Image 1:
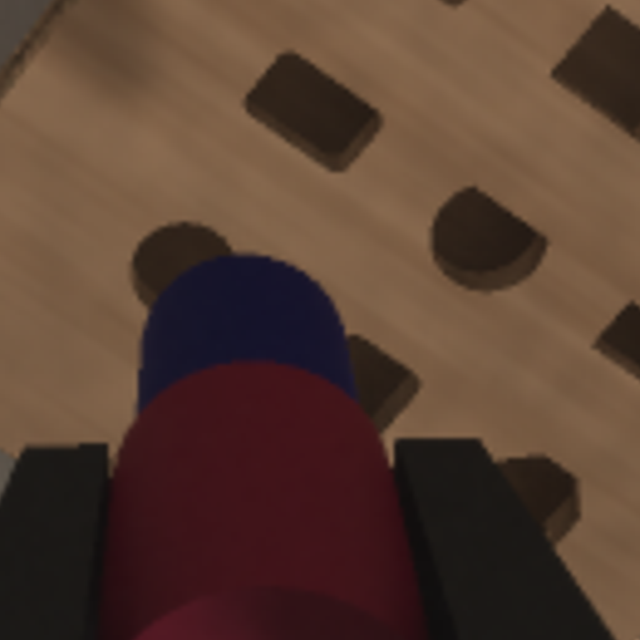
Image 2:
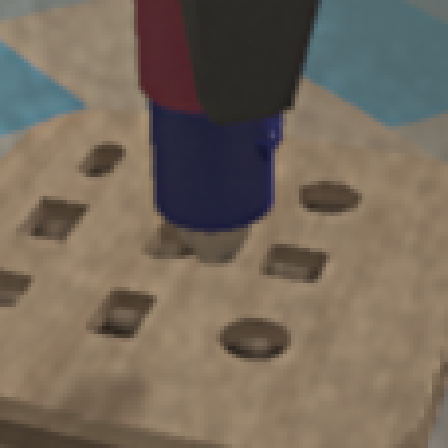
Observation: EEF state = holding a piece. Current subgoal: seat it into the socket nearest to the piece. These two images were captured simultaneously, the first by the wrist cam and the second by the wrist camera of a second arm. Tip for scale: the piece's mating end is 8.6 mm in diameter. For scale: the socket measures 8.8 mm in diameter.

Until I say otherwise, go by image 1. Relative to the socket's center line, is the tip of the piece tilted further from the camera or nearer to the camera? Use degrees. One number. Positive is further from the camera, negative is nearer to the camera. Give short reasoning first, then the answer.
If it were straight, the piece would be seen about 29° from end-on
It's seen about 27° from end-on
Its back end leans 29 - 27 = 2° nearer to the camera, so its tip points further from the camera
Final answer: 2
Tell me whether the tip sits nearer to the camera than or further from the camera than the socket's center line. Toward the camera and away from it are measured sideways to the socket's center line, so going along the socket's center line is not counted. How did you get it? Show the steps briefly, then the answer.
Image 1: tip at (240,297), socket at (184,272)
Image 2: tip at (216,254), socket at (255,338)
Let g be the gap along the axis, d the offset away from image 1's camera, and s the offset to the right in image 1
s ≈ 4.3 mm
In image 1 it looks 1.7 mm out along the axis: 0.48 g + 0.88 d - 0.03 s = 1.7
In image 2 it looks 9.9 mm out along the axis: 0.81 g + 0.22 d + 0.54 s = 9.9
Solving: g = 10.3 mm, d = -3.6 mm
Final answer: Nearer
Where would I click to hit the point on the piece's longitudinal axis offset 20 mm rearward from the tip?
(250,456)
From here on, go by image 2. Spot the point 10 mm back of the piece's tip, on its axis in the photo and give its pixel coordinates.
(213,182)
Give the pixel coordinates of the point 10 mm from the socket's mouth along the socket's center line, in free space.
(256,269)
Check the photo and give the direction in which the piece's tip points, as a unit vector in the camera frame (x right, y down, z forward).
[0.01, 0.91, 0.42]
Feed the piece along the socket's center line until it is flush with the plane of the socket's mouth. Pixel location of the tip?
(215,325)
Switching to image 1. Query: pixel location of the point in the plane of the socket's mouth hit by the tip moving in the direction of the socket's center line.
(235,231)
